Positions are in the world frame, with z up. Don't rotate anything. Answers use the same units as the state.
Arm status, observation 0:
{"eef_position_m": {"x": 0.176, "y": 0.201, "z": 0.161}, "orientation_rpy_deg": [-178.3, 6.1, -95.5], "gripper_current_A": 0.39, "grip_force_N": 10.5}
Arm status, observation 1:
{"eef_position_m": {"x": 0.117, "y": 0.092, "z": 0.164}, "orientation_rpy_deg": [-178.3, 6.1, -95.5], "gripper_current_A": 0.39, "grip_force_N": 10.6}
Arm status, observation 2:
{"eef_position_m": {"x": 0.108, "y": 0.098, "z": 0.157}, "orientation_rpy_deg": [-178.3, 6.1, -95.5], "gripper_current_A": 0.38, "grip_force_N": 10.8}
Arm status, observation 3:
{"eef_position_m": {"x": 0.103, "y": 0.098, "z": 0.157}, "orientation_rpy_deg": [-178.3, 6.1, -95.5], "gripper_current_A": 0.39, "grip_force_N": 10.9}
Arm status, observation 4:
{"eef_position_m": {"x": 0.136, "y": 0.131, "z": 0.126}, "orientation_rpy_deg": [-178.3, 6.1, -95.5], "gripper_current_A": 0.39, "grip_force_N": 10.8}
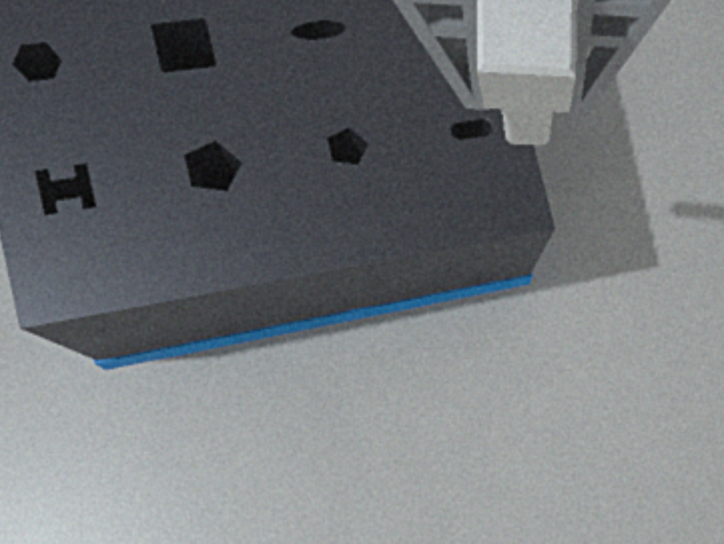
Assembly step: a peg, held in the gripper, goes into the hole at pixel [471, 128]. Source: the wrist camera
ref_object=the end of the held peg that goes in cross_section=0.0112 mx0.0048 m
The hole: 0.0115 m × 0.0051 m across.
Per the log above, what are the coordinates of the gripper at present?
{"x": 0.136, "y": 0.131, "z": 0.126}
